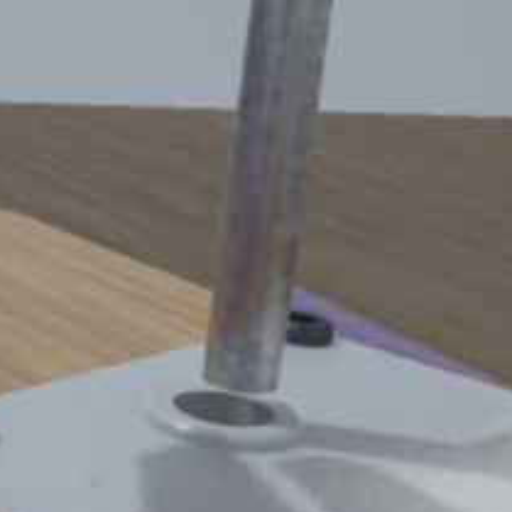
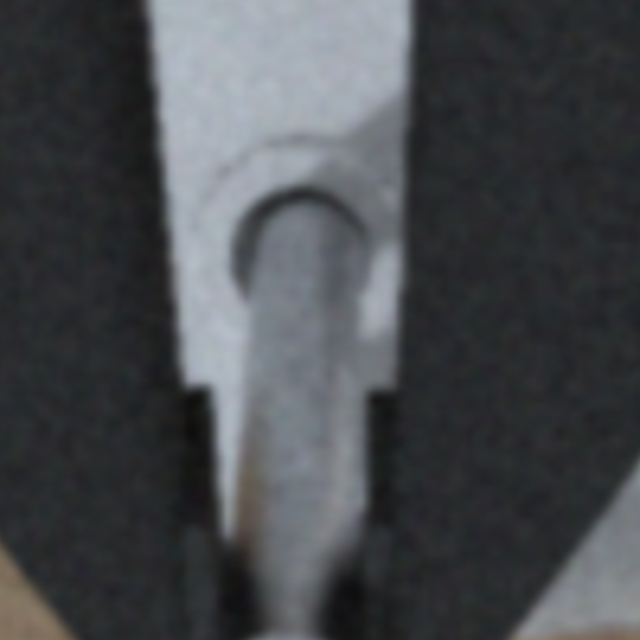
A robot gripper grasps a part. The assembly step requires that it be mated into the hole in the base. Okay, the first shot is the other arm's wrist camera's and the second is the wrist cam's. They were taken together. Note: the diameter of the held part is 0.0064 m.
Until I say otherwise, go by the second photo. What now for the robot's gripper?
Shift the part 1 mm to the far side. Then push it straight in.
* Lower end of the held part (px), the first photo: (240,380)
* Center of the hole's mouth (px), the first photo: (224,408)
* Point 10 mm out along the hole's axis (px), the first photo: (239,292)
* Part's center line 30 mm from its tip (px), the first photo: (288,22)
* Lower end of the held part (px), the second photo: (309,257)
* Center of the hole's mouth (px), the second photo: (301,259)
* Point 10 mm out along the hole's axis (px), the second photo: (296,321)
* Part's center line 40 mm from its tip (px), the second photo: (293,563)
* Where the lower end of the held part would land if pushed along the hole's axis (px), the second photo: (309,243)
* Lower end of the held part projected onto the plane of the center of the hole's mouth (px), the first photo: (236,408)
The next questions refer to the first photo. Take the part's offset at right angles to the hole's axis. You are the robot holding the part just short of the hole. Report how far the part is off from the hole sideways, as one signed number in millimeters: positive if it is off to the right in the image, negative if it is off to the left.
+1 mm
